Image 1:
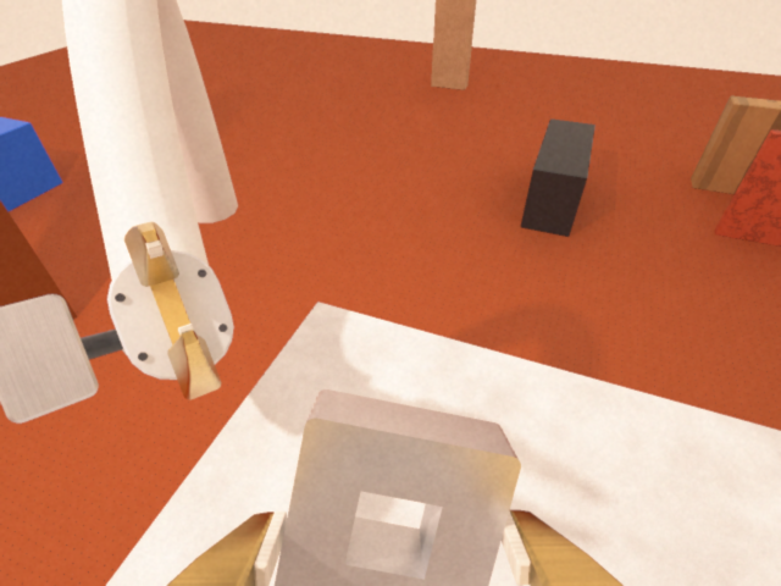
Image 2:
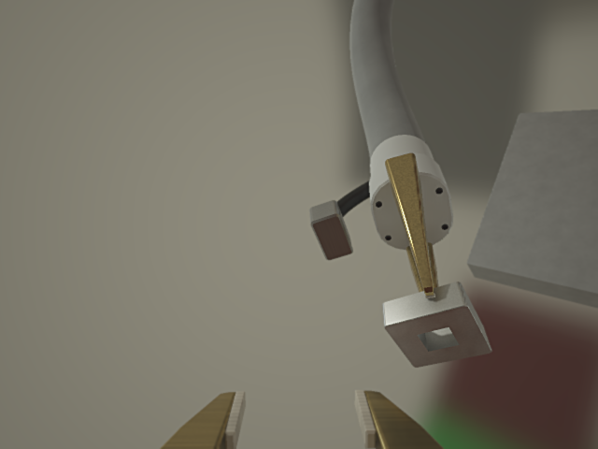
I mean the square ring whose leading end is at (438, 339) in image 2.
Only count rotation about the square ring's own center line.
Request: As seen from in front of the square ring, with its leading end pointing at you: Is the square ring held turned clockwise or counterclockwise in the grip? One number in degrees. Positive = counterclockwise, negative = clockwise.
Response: 12.4
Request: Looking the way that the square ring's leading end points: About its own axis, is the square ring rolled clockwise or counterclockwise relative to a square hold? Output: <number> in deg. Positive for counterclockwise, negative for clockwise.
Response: -12.4
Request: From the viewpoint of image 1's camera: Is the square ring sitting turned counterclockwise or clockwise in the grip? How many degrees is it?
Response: clockwise, 12.4 degrees
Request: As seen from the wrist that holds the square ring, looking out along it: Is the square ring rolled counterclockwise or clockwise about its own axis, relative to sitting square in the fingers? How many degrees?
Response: clockwise, 12.4 degrees
